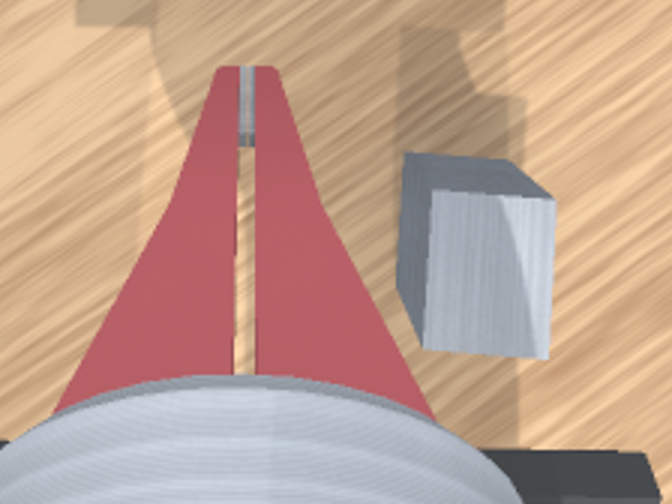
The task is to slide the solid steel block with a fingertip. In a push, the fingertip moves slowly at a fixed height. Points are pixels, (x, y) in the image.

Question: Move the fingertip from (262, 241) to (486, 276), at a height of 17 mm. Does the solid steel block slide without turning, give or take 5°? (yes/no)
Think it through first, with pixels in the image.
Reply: In the image, it goes mostly right.
The center of mass is at (469, 246).
The push's line passes below the center of mass.
Pushing right, below the center of mass, turns it counterclockwise.
Answer: no
